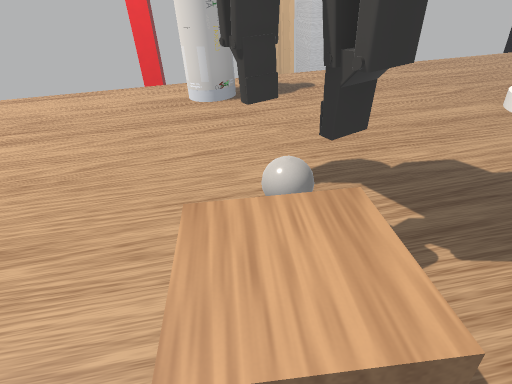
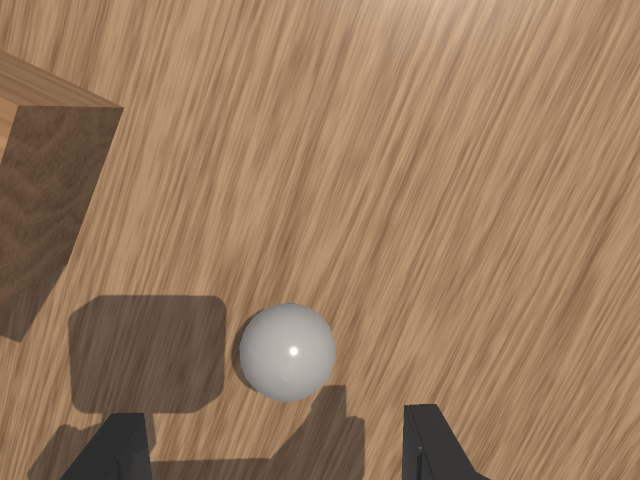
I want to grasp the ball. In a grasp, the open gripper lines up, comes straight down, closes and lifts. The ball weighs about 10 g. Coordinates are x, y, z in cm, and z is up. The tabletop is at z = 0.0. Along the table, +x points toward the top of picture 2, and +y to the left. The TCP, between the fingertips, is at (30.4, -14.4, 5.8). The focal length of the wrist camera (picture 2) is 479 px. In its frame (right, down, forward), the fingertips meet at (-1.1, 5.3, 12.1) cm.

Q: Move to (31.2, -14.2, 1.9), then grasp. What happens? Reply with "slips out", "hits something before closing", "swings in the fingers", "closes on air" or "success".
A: success

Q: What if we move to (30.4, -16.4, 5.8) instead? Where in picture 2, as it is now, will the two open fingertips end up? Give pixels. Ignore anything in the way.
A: (229, 450) and (481, 442)

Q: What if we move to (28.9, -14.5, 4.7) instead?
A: (172, 467) and (397, 460)
